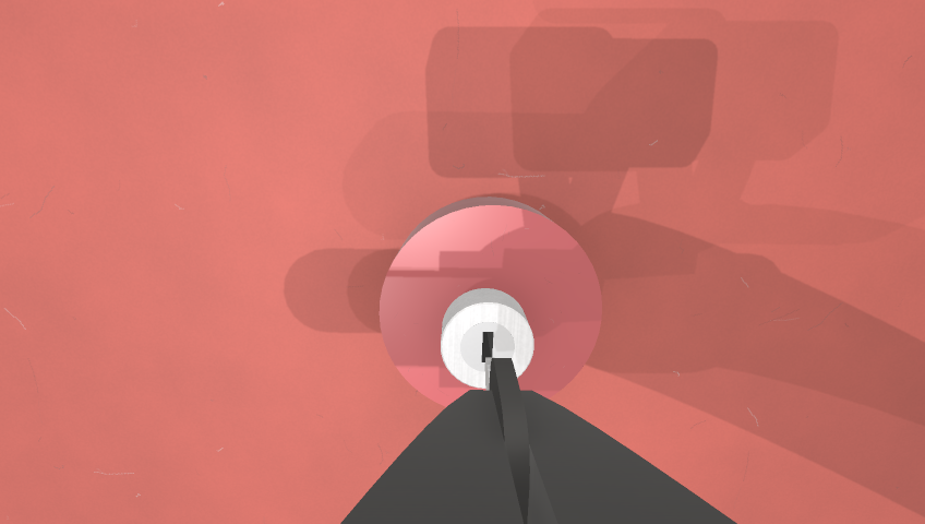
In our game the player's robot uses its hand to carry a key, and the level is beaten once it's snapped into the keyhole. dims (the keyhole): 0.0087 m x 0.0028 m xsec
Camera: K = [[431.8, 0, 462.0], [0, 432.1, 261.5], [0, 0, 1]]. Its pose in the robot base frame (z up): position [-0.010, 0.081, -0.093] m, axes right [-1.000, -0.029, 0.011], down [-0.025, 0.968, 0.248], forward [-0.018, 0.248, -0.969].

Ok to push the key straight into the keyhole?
Yes. It's lined up and straight, so slide it straight in.
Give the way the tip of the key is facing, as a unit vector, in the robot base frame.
[0.00, 0.00, -1.00]
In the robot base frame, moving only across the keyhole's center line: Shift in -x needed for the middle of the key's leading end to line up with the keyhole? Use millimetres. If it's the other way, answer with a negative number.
0
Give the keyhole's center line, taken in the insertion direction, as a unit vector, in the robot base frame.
[0.00, 0.00, -1.00]
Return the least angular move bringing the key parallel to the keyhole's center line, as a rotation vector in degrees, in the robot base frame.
[0, 0, 0]
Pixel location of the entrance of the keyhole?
(487,347)
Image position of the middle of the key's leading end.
(489,362)
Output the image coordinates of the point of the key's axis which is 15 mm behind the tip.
(495,396)
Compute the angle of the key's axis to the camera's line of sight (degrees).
28
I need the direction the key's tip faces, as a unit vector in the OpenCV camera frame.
[-0.01, -0.25, 0.97]
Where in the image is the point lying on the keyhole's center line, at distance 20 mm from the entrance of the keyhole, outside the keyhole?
(493,388)
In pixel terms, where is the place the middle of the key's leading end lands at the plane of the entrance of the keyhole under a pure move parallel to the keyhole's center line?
(487,346)
